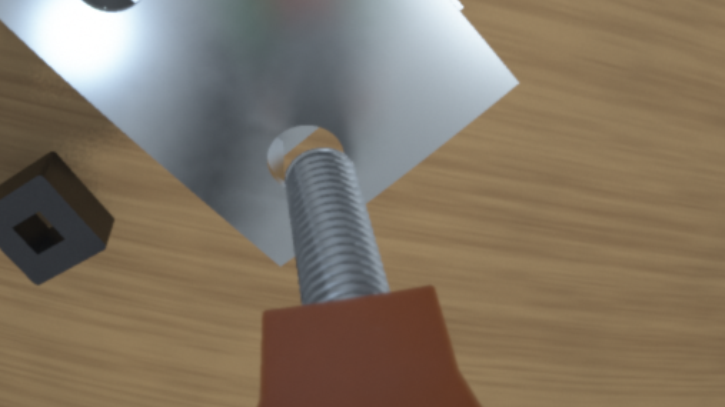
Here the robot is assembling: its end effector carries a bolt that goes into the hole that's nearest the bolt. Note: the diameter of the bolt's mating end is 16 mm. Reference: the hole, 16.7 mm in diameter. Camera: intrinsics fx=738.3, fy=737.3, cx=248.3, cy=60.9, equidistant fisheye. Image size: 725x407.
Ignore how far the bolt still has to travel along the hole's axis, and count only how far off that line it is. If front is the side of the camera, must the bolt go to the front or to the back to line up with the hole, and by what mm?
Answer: To the front, 4.3 mm.
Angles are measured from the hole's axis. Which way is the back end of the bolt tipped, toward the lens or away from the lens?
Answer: Away from the lens
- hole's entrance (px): (305,159)
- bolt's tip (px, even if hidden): (320,176)
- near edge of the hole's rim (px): (302,125)
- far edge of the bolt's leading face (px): (322,203)
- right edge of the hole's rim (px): (344,155)
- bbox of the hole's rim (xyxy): [267, 125, 344, 191]
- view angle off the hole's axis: 30.5°
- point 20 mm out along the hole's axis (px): (309,211)
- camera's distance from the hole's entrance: 16.0 cm
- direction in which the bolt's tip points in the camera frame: [-0.03, -0.41, 0.91]
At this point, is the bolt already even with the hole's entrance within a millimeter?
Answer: yes
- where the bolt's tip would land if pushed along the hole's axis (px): (320,175)
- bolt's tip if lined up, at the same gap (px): (305,160)
